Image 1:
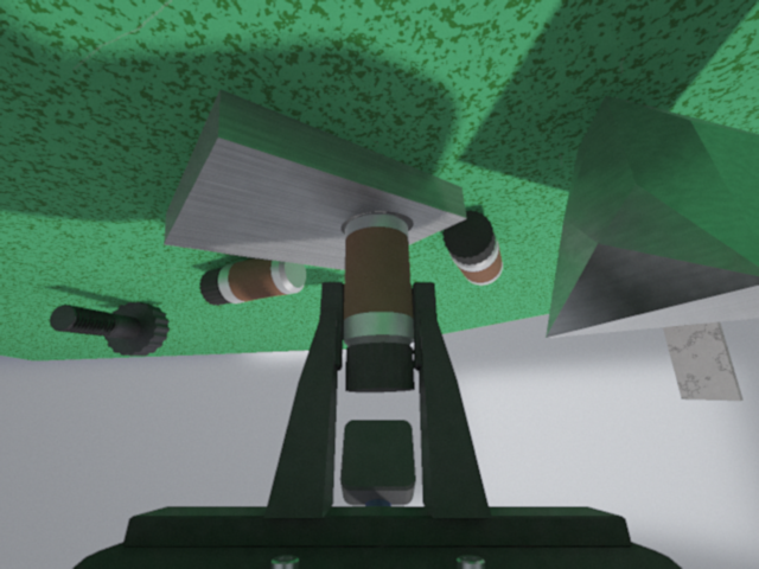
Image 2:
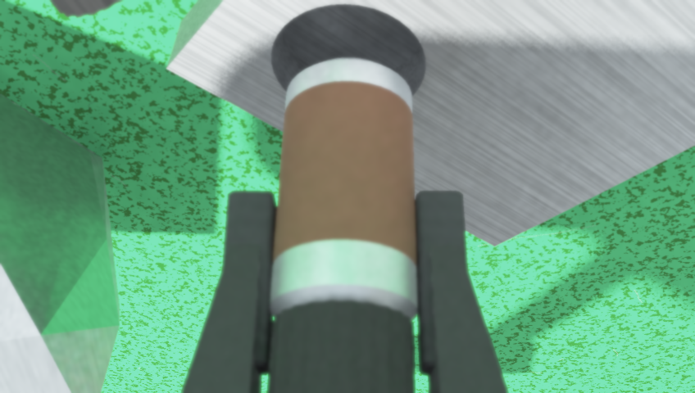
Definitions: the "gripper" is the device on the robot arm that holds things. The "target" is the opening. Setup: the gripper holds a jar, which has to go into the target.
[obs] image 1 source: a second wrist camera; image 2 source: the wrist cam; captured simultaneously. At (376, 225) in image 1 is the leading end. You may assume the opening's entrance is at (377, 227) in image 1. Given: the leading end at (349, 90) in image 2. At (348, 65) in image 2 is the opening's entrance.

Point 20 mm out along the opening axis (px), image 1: (381, 282)
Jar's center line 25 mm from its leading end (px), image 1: (378, 296)
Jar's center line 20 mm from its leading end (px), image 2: (346, 193)
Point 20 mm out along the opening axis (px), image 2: (338, 160)
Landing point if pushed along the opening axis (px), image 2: (349, 85)
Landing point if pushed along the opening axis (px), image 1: (376, 222)

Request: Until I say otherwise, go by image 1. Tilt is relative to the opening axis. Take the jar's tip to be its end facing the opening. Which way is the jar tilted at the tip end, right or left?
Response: Right

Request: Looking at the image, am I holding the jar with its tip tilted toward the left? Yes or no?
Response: No

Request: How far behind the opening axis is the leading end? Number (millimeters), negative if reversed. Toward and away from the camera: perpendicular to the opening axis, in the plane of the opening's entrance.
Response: -4.6

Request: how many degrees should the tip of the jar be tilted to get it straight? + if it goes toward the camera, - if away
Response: +7°

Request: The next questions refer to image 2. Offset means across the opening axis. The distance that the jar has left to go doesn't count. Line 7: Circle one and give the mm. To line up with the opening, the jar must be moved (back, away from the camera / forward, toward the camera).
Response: Forward, toward the camera, 4.5 mm

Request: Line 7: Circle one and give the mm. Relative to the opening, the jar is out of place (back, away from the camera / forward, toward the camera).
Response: Back, away from the camera, 4.5 mm

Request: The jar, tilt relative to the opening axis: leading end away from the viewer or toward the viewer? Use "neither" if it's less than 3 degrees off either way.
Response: Toward

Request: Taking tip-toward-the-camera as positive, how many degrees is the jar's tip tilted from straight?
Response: 6 degrees
